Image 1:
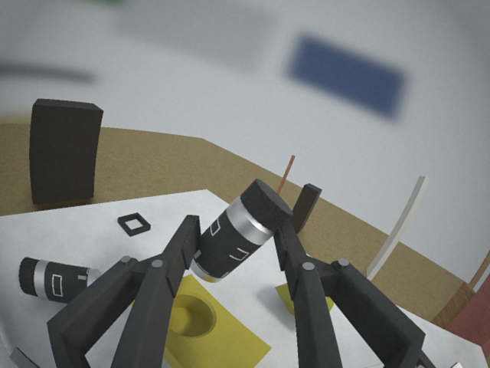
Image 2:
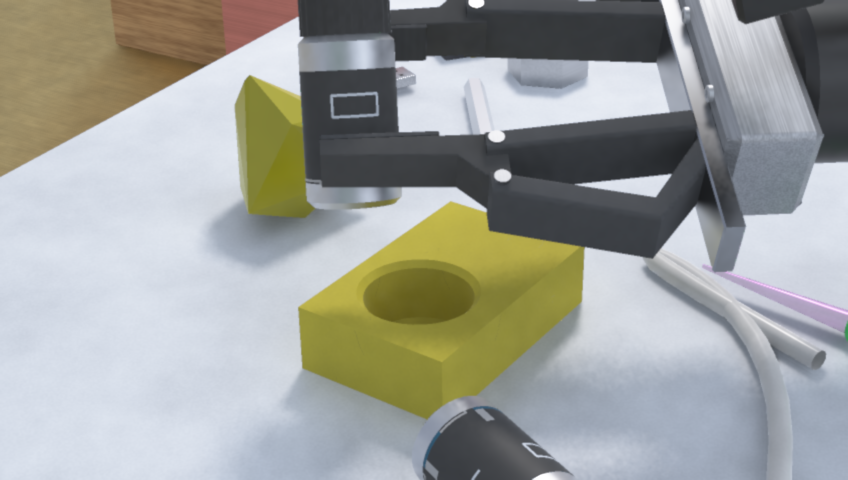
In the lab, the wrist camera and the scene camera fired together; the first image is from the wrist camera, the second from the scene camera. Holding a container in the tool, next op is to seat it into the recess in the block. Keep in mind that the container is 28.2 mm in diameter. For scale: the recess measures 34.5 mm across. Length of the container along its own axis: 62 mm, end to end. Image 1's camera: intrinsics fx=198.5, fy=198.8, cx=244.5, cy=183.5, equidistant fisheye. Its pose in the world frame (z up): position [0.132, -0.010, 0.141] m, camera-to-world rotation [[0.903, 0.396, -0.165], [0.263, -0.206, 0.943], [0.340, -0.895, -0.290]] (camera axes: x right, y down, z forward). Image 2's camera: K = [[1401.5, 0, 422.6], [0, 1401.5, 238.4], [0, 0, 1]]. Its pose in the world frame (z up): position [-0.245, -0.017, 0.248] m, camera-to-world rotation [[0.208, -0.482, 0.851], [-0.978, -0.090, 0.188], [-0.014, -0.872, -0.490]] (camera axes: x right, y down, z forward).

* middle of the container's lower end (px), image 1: (203, 265)
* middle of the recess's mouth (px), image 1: (188, 312)
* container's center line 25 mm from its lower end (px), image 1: (228, 241)
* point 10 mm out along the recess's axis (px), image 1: (190, 305)
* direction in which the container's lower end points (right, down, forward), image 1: [-0.66, 0.71, 0.22]
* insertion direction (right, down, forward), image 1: [-0.34, 0.89, 0.29]
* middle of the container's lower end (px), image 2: (355, 204)
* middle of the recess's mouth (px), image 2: (418, 290)
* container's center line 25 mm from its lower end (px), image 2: (350, 120)
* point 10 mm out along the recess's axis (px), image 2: (418, 262)
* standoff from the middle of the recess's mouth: 30.6 mm
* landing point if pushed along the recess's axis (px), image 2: (358, 292)
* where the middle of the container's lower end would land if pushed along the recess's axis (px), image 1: (194, 293)
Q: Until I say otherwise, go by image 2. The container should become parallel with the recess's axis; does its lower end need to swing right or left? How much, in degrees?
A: 1 degree left
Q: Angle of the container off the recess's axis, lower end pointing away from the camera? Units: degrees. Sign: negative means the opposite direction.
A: -22
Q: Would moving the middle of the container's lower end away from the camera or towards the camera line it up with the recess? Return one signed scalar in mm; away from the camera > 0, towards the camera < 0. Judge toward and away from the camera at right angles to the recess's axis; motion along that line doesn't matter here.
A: 0.0
